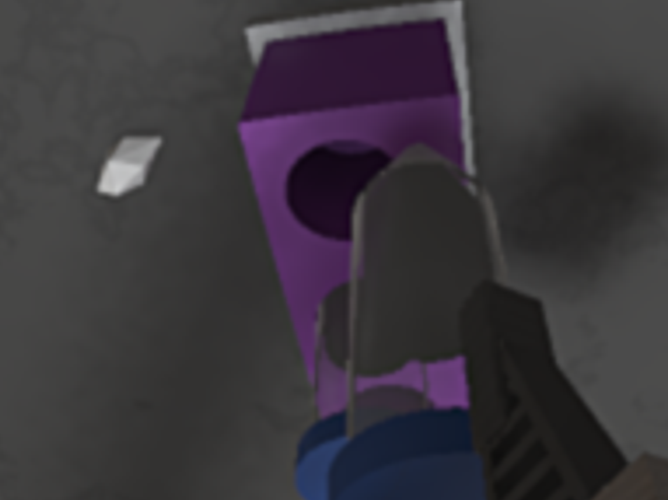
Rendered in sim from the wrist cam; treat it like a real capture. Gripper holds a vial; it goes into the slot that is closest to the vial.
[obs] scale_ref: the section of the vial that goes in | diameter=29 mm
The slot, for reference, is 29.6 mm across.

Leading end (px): (418, 157)
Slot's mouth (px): (345, 192)
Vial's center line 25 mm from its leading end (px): (423, 218)
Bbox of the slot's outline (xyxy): [284, 139, 406, 241]
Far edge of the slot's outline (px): (347, 241)
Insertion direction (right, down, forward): [-0.07, -0.72, 0.69]
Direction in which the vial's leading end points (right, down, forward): [-0.07, -0.72, 0.69]
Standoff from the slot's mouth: 1.3 mm
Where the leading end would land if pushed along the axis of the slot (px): (418, 154)
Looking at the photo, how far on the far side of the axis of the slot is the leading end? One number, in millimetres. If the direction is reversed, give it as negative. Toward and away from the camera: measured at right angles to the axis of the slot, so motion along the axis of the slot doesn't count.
-10.4
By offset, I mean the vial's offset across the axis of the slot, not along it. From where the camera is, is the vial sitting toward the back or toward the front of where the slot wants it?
front
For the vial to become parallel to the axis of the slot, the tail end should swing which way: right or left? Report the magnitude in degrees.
0°
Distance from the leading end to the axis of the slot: 20.2 mm
